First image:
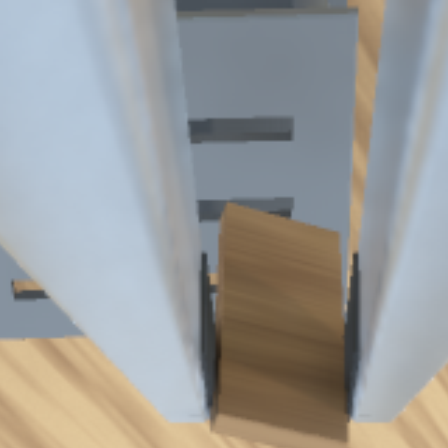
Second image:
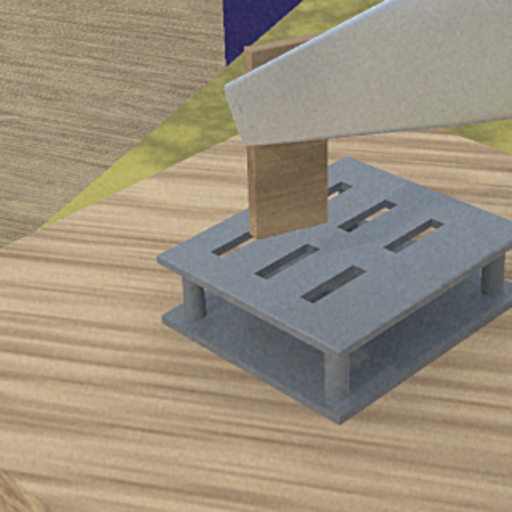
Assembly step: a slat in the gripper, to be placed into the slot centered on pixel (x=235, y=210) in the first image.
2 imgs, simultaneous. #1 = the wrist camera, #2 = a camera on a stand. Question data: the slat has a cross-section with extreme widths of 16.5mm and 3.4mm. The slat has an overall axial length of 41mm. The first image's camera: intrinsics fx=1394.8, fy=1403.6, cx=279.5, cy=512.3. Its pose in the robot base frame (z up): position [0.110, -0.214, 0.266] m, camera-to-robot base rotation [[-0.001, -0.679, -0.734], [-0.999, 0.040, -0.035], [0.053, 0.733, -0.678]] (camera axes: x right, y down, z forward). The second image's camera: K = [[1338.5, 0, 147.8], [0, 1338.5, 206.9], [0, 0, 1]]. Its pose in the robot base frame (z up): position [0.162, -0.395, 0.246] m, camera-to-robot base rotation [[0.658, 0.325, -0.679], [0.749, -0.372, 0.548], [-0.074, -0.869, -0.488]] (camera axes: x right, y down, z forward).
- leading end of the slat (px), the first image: (280, 226)
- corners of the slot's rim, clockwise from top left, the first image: (178, 201), (291, 197), (291, 218), (179, 222)
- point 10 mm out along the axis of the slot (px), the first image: (237, 251)
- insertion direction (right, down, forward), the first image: [-0.05, -0.73, 0.68]
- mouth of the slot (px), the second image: (287, 261)
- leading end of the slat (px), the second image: (288, 228)
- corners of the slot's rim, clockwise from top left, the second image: (253, 273), (307, 243), (320, 249), (266, 280)
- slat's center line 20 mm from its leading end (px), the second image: (287, 139)
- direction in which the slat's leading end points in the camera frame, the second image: [0.06, 0.90, 0.43]
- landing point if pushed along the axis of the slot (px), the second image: (290, 283)
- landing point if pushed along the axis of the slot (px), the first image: (275, 170)

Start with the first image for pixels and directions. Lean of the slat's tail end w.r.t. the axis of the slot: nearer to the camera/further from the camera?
further

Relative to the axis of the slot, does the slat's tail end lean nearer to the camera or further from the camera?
further

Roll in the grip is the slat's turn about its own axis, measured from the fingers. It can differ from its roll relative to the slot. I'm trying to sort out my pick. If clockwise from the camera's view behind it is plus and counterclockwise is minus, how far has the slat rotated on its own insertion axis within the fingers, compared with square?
18°

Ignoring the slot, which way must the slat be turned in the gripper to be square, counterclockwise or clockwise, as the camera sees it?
It must be turned counterclockwise in the gripper.

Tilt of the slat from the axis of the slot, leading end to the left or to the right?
right

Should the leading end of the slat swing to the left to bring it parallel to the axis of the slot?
yes

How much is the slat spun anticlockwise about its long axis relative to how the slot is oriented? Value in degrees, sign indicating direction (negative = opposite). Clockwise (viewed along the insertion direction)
-18

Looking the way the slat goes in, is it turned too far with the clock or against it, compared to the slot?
With it

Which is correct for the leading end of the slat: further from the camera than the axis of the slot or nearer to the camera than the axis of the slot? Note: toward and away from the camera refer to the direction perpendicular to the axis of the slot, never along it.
nearer

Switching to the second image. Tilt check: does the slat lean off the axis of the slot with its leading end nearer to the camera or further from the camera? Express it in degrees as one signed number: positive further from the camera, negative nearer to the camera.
-4
